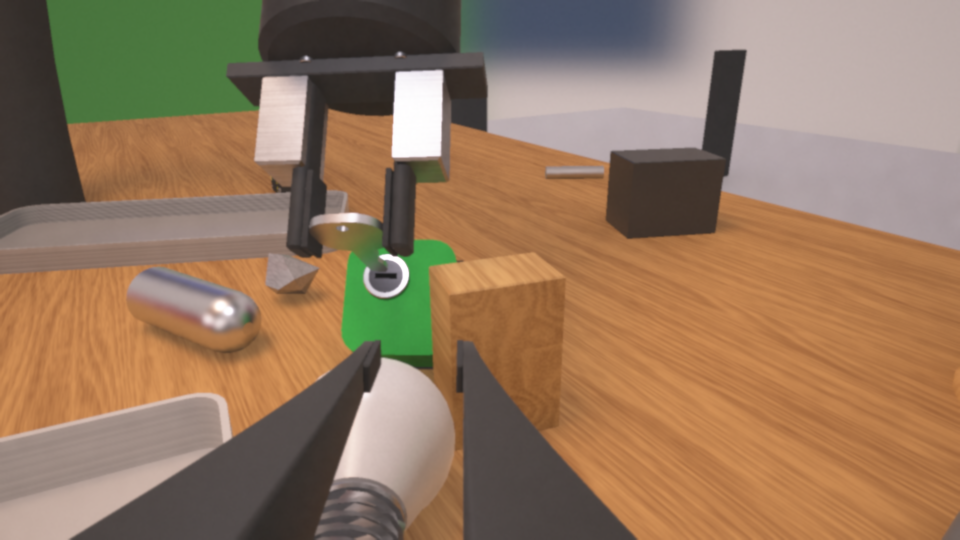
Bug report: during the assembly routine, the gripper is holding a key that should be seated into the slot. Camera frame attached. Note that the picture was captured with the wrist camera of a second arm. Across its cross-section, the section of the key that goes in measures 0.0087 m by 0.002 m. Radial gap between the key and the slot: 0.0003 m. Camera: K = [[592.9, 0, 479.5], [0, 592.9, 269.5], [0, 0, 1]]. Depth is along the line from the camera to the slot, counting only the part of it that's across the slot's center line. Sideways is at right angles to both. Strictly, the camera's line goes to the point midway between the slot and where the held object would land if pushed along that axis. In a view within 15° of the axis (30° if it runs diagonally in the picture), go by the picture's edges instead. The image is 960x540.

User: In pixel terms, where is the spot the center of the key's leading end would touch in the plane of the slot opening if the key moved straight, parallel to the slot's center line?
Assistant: (386, 275)
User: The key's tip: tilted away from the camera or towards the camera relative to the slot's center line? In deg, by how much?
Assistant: Towards, 4 deg
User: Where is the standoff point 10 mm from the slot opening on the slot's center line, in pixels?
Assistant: (381, 267)
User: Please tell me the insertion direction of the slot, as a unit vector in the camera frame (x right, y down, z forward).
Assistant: [0.03, 0.33, 0.94]
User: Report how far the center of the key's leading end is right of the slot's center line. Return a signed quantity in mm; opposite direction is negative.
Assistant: 0.2
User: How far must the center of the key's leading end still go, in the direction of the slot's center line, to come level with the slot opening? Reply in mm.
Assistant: 7.5 mm
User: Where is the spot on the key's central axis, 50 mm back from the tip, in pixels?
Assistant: (337, 218)
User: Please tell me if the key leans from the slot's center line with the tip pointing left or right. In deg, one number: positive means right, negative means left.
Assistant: 5
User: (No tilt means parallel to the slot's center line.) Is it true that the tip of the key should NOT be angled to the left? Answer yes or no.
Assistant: no
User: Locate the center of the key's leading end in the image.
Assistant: (382, 269)
